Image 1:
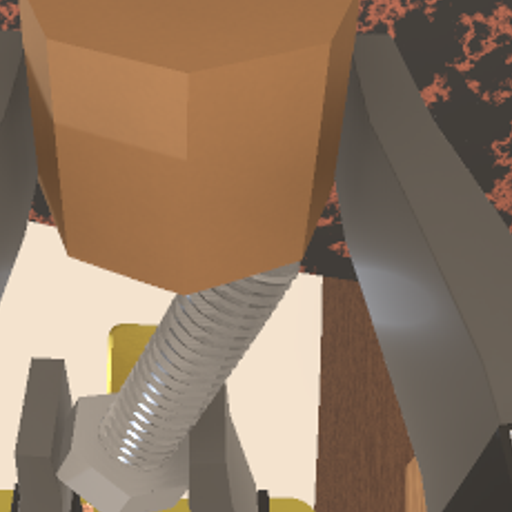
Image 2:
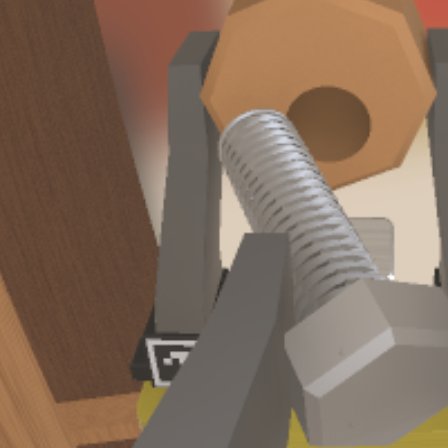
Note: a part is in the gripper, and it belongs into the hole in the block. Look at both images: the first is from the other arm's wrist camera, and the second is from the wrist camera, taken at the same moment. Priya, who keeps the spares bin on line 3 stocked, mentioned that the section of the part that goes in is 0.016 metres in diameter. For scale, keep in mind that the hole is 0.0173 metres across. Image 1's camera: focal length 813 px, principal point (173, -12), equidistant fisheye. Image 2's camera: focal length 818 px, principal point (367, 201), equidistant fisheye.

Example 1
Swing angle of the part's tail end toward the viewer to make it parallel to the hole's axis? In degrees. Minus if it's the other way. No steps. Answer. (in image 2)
+4

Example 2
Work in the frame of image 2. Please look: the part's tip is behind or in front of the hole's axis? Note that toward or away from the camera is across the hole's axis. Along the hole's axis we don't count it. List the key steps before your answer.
Image 2: leading end at (255, 140), hole at (327, 125)
Image 1: leading end at (258, 247), hole at (172, 219)
Let g be the gap along the axis, d the offset away from image 2's camera, and s the offset to the right in image 2
s ≈ -13.7 mm
In image 2 it looks 4.1 mm out along the axis: 0.47 g + 0.88 d + 0.08 s = 4.1
In image 1 it looks 4.6 mm out along the axis: 0.73 g + 0.68 d + 0.12 s = 4.6
Solving: g = 6.1 mm, d = 2.7 mm
Answer: Behind

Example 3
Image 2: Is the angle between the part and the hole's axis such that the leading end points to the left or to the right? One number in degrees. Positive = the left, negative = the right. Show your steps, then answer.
Leading end at (255, 140)
50 mm back along its center line: (351, 322)
If it were straight, that would be at (217, 306)
The difference has a component of 136.1 px to the right
At about 6.7 px/mm, that's 136.1 / 6.7 = 20.3 mm
Its tail end leans asin(20.3 / 50) = 24° that way, so its leading end points to the left
Answer: +24

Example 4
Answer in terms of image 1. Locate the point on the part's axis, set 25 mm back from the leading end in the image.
(195, 348)

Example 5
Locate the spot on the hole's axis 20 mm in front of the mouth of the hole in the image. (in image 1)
(171, 301)

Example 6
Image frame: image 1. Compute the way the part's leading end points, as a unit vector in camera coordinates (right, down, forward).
[0.39, -0.87, -0.30]

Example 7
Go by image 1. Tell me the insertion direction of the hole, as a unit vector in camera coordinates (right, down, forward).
[0.00, -0.89, -0.45]

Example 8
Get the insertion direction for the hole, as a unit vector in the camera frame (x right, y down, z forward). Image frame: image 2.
[0.00, -0.54, 0.84]

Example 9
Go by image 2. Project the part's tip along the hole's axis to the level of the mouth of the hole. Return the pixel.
(258, 126)

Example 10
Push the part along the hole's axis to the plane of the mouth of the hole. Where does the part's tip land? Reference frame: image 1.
(261, 220)

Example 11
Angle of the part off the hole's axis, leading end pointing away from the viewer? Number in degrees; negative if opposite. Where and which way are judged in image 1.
+10

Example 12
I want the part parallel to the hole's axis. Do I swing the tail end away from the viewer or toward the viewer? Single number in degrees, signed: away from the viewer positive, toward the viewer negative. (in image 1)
+10
